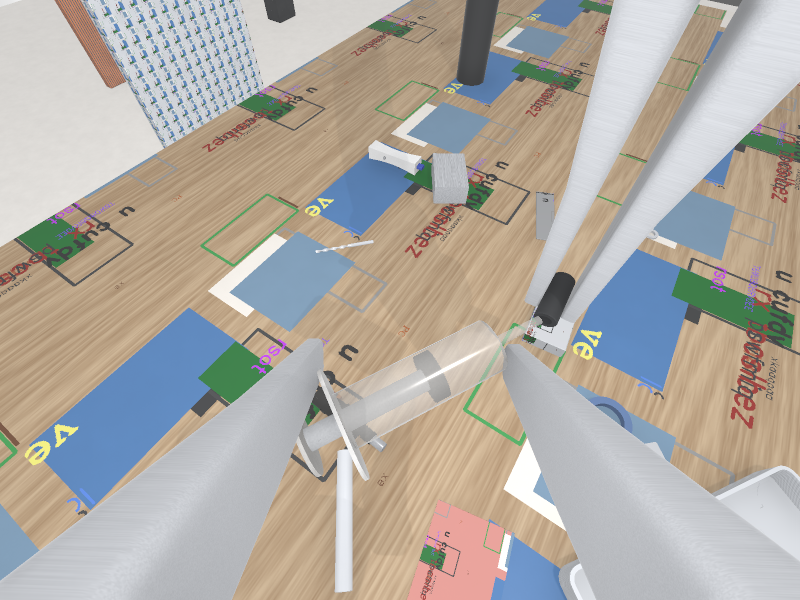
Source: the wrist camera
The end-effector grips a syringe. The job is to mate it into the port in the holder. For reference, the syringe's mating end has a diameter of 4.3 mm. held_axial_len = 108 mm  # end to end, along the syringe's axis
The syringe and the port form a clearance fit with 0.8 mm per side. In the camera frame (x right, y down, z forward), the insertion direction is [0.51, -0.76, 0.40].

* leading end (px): (539,319)
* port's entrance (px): (545,320)
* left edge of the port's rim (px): (538,317)
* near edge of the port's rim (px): (546,317)
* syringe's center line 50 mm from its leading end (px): (437,373)
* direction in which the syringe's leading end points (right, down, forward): [0.89, -0.42, 0.17]
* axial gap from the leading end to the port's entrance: 2 mm
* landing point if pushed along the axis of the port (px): (541,315)
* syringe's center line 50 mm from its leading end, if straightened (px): (491,424)
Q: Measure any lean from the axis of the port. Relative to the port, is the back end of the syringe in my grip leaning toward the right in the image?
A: No
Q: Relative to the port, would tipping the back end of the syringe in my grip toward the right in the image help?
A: Yes
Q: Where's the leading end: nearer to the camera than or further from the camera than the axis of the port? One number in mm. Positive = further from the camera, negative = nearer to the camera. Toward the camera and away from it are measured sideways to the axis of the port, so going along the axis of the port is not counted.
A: -3
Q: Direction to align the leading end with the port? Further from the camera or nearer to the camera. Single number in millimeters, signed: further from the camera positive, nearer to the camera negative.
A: 3
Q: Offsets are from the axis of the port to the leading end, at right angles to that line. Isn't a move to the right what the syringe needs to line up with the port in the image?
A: Yes
